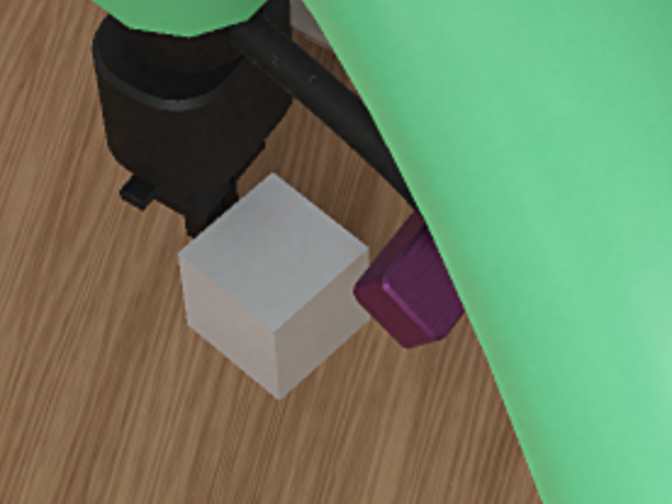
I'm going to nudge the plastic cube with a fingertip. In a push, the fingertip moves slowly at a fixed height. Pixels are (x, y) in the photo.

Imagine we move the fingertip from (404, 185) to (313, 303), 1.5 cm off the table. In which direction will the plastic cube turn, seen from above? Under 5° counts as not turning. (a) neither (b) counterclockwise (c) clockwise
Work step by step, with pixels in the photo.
In the photo, it goes mostly down.
The center of mass is at (276, 287). Projected to the push's height, it's at (277, 301).
The push's line passes right of the center of mass.
Pushing down, right of the center of mass, turns it clockwise.
Answer: c
